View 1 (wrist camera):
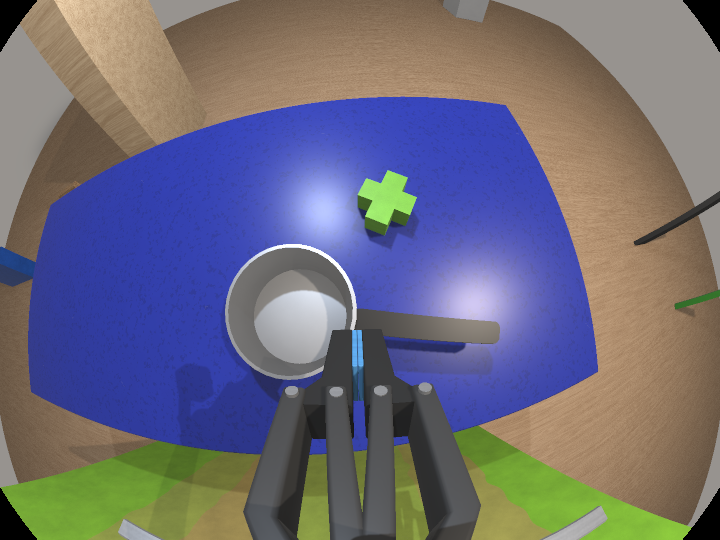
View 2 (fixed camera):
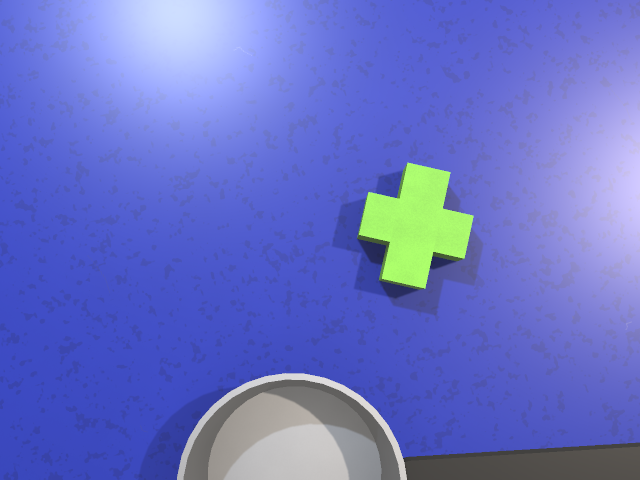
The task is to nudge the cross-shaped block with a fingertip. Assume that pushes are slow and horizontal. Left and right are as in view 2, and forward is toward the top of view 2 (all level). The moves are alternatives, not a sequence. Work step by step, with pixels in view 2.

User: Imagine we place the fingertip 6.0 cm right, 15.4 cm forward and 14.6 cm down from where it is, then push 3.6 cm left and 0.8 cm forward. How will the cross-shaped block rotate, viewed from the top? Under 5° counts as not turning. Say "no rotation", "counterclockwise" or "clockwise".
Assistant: Center of mass: (413, 227)
Path: (505, 249) to (446, 236)
The line of the push goes through the center of mass.
That leaves almost no lever to turn it.
Answer: no rotation

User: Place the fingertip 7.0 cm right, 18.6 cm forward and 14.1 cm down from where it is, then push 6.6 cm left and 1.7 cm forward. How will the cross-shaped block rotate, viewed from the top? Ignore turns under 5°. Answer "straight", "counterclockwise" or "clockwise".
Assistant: Center of mass: (413, 227)
Path: (522, 196) to (413, 168)
Looking along the push, its line passes 3.5 cm right of the center of mass.
Pushing on the right turns it counterclockwise.
Answer: counterclockwise
